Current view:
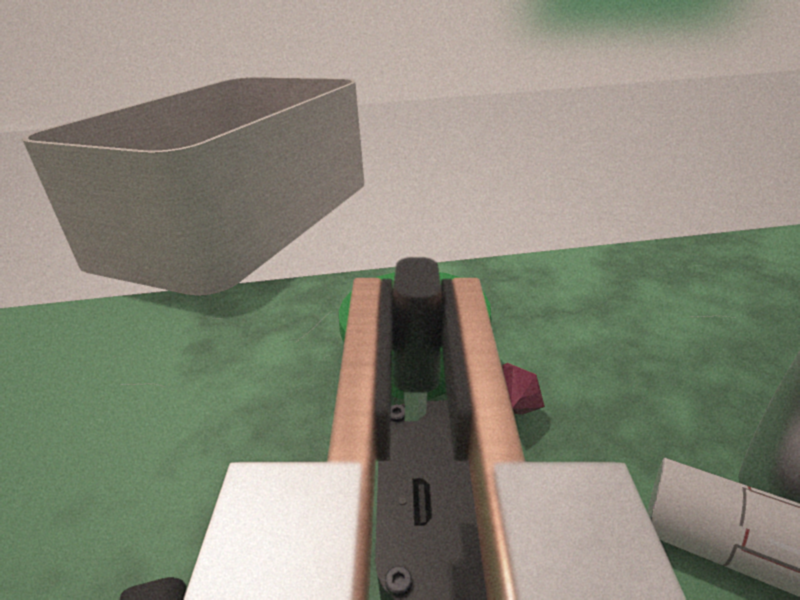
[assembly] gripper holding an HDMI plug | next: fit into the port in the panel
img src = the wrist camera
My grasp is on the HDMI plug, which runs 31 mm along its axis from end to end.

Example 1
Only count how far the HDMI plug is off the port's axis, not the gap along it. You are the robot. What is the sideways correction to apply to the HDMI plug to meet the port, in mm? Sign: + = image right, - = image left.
+1 mm

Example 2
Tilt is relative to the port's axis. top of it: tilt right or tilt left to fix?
left
